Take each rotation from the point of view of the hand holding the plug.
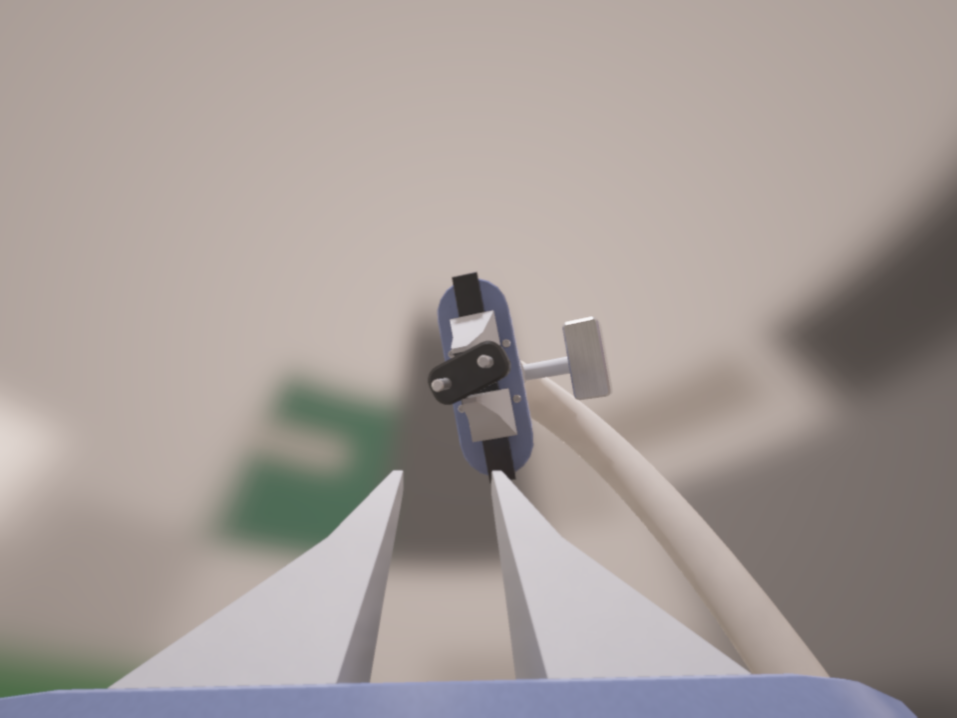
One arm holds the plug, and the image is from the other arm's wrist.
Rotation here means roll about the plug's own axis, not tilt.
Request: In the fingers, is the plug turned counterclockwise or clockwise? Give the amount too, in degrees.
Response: Clockwise, 17°
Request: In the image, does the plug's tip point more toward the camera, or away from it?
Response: Toward
